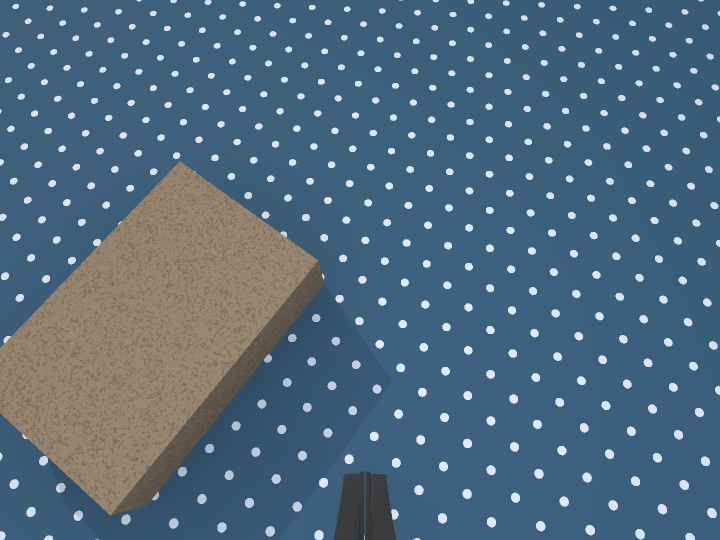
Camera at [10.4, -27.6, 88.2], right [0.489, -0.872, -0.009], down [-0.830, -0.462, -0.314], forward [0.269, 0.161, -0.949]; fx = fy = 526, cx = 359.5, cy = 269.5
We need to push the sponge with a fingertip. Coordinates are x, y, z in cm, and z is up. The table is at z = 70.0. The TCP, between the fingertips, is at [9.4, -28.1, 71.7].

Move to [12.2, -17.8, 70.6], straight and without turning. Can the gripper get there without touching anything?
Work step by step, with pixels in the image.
Path of the gripper's tip: [364, 484] to [150, 256]
Height above the table: 1.7 cm to 0.6 cm
After 4.6 cm, a finger hits the sponge at [242, 365].
Answer: No.
